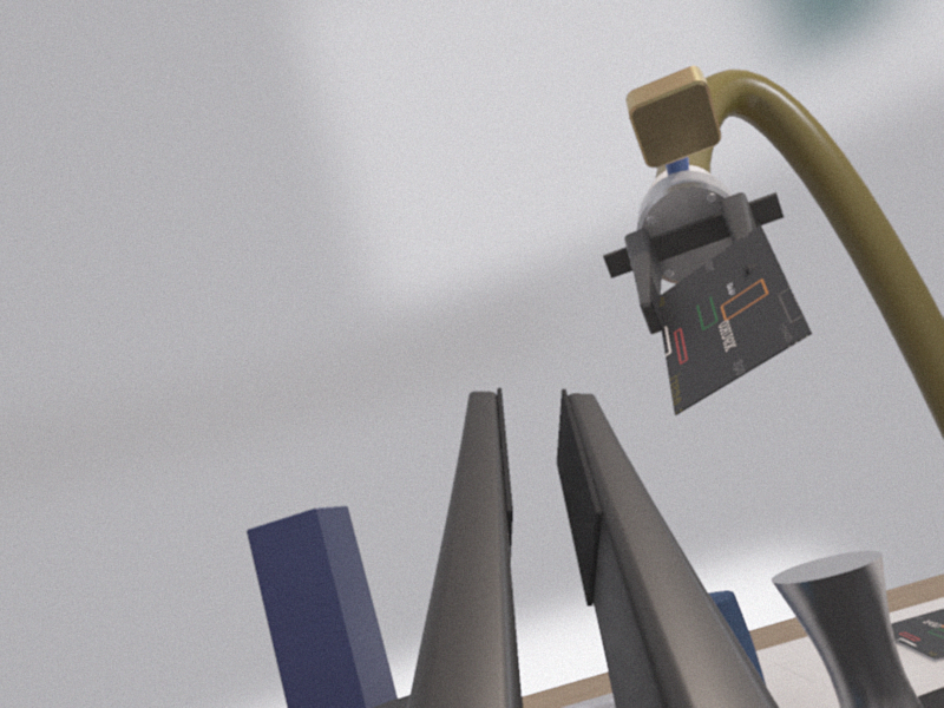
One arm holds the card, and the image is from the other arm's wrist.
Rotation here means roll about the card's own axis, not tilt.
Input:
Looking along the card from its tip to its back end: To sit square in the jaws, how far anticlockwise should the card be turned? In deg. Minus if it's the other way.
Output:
-19
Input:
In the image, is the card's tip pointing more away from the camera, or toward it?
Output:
toward
